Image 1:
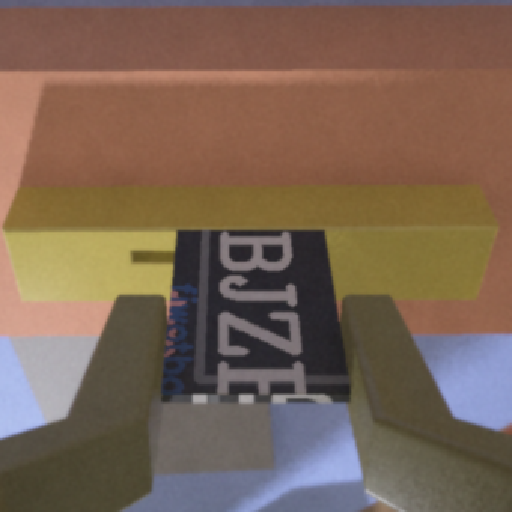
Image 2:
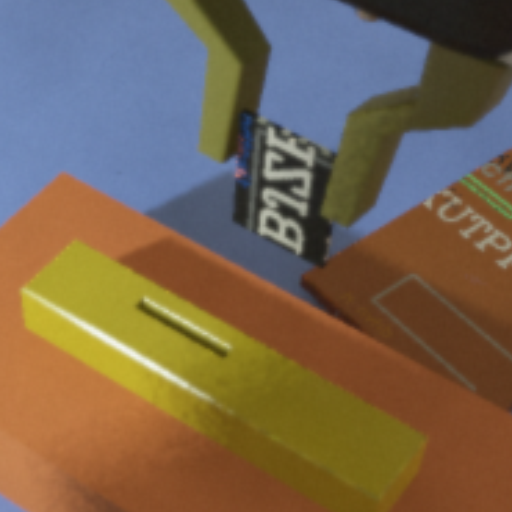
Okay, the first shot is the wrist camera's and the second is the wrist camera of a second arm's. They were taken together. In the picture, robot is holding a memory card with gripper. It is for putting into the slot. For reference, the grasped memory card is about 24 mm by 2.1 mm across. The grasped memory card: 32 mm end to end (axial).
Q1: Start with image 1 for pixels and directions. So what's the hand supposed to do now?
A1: Shift the memory card 10 mm left and 21 mm farther from the camera. Then slide it straight in.
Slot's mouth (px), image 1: (193, 257)
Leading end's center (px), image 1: (250, 233)
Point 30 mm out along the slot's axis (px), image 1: (185, 378)
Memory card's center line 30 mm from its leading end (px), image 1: (255, 385)
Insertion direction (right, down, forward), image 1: [0.00, -0.62, 0.79]
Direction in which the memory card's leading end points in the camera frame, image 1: [0.00, -0.62, 0.79]
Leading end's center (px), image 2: (279, 242)
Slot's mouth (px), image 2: (182, 327)
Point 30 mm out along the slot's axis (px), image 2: (185, 236)
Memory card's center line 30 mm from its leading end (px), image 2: (290, 141)
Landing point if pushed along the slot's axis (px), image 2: (273, 293)
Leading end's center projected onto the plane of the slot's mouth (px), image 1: (248, 172)
